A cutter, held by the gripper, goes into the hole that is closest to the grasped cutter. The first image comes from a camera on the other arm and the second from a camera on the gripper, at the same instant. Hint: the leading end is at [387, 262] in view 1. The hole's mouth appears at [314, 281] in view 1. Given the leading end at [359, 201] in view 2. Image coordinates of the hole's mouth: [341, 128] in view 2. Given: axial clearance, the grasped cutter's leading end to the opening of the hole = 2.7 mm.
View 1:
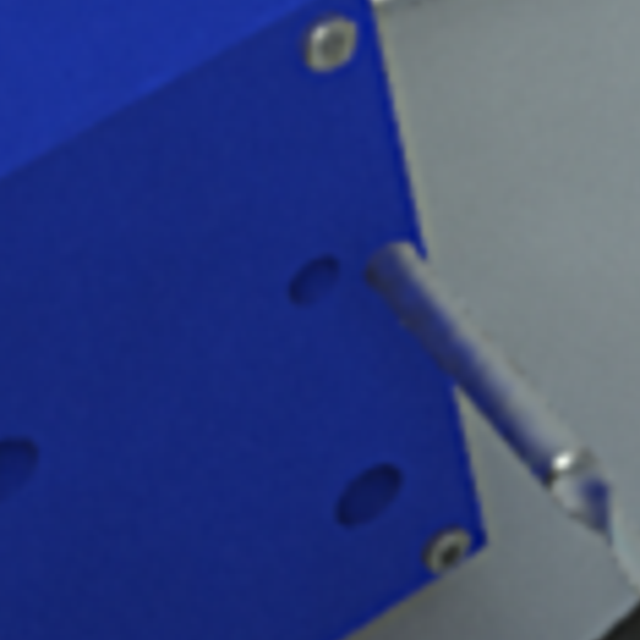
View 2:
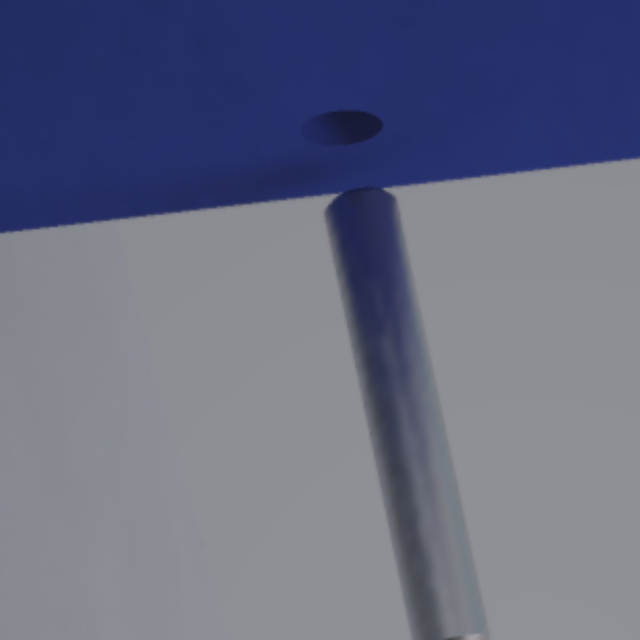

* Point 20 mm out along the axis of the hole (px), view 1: [439, 416]
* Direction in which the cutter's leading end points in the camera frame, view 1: [-0.59, -0.58, 0.56]
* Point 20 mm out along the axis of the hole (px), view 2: [375, 421]
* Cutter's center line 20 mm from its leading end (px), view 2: [416, 473]
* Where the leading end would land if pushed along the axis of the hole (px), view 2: [355, 164]
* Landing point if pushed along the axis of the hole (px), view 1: [370, 244]
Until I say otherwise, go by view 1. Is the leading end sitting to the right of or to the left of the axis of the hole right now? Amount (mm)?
6.0 mm right
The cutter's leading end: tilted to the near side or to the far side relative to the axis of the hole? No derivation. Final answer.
Far side
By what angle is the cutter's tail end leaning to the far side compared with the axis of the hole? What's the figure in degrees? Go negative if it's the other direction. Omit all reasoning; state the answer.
-6
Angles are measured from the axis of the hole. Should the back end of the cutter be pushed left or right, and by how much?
Right, 2°
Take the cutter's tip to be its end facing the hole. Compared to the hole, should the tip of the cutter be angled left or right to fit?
Left.
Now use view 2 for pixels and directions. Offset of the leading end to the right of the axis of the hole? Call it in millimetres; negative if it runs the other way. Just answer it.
0.7
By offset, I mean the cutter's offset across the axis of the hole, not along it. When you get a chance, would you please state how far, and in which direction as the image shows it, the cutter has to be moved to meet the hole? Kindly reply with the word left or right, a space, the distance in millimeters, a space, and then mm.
left 0.7 mm
